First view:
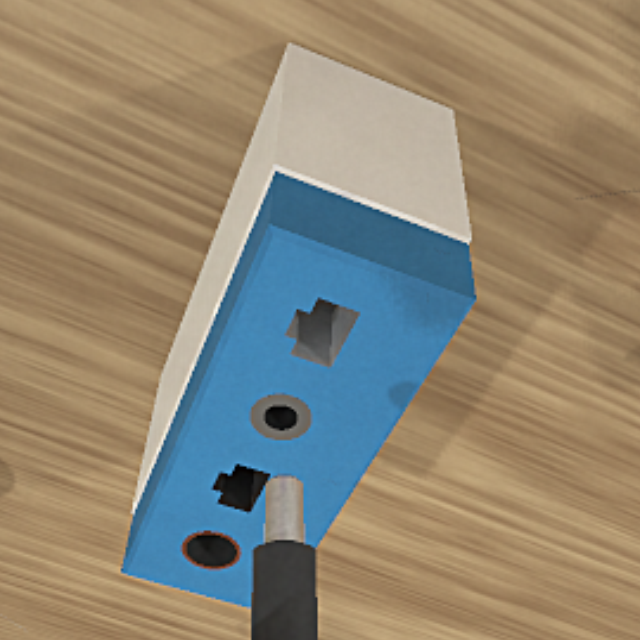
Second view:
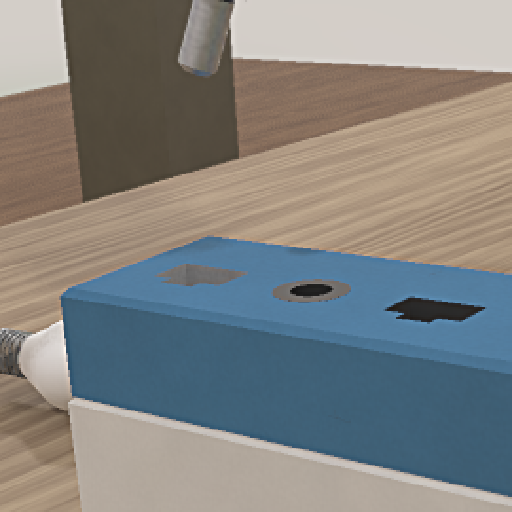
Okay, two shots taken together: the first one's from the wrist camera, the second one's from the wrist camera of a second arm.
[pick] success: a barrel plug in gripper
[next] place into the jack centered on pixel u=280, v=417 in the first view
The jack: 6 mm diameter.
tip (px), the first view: [284, 479]
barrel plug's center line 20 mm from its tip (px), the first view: [284, 615]
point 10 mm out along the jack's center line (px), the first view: [277, 457]
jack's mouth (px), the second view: [311, 290]
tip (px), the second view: [196, 71]
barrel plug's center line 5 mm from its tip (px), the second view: [205, 35]
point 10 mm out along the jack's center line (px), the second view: [308, 220]
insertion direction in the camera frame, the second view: [0.07, 0.91, 0.42]
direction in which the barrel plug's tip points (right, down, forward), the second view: [-0.26, 0.85, 0.45]
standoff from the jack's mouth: 29.8 mm
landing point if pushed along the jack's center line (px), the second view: [212, 284]
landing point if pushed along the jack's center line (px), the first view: [294, 349]
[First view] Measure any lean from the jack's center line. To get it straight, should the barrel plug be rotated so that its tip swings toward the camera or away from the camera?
Away from the camera
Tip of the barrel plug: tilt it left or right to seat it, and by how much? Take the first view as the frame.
Right by 4°
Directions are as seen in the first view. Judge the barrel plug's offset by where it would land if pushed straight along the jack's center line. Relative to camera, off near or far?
Near
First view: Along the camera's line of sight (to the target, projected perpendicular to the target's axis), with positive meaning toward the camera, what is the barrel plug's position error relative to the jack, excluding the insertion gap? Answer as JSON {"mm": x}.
{"mm": 15.5}
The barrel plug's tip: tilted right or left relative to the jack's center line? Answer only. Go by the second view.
left
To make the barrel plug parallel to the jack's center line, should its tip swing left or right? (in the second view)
right
